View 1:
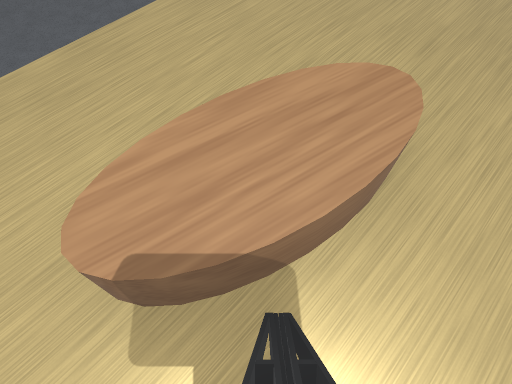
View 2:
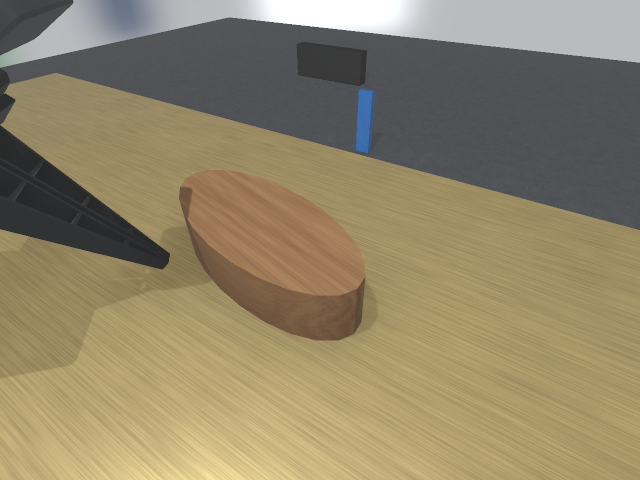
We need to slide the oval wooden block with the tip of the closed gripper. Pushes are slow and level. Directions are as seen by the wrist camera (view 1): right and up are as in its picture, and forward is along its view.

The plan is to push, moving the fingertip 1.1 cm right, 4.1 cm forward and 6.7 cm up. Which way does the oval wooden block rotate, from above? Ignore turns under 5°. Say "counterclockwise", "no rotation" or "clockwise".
counterclockwise

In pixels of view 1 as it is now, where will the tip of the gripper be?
(293, 152)

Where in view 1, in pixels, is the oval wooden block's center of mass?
(265, 173)
